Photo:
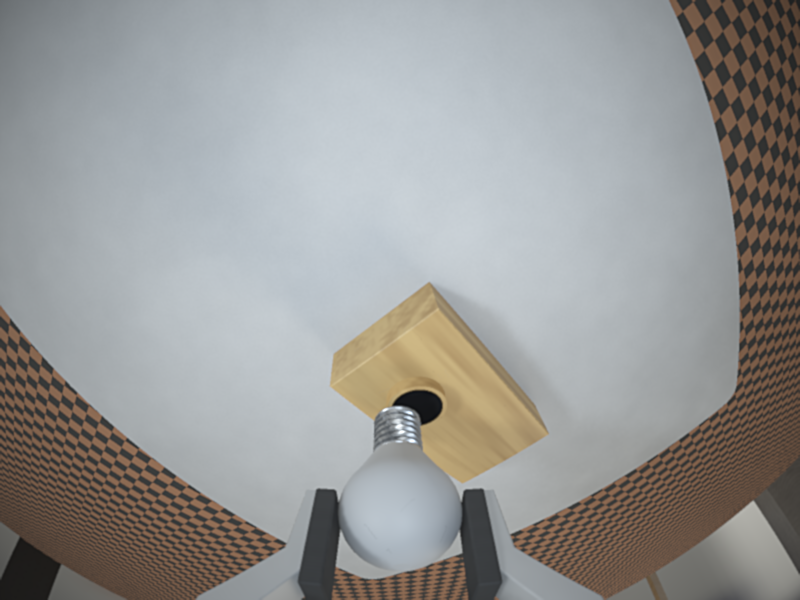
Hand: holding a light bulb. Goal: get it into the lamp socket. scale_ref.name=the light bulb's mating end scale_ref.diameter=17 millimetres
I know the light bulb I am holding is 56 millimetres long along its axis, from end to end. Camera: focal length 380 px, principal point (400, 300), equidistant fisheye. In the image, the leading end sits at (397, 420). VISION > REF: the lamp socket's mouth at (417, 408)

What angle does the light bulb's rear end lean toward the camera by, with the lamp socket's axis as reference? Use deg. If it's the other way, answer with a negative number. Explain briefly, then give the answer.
If it were straight, the light bulb would be seen about 46° from end-on
It's seen about 47° from end-on
Its rear end leans 47 - 46 = 1° away from the camera, so its leading end points toward the camera
Answer: -1

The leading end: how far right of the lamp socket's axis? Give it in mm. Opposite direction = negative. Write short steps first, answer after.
Leading end at (397, 420), lamp socket at (417, 408)
Gap along the axis ≈ 0.5 mm
Pushed straight in, it lands at (397, 419)
Its miss has a component of 21.5 px left
Scale that way ≈ 2.8 px/mm
Offset = 21.5 / 2.8 = 7.7 mm
Answer: -7.7

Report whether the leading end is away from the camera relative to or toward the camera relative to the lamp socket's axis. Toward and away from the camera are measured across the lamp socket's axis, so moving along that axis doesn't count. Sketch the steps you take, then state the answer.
Leading end at (397, 420), lamp socket at (417, 408)
Gap along the axis ≈ 0.5 mm
Pushed straight in, it lands at (397, 419)
Its miss has a component of 8.6 px away from the camera
Scale that way ≈ 1.93 px/mm
Offset = 8.6 / 1.93 = 4.5 mm
Answer: Away

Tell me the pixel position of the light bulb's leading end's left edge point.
(375, 422)

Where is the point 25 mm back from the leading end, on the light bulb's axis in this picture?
(398, 477)

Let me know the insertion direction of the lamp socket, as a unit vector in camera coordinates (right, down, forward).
[-0.07, -0.47, 0.88]

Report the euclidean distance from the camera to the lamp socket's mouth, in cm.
13.6 cm

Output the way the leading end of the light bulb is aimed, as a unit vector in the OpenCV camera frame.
[-0.03, -0.48, 0.88]

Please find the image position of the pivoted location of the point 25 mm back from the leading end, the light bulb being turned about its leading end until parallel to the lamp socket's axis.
(402, 476)
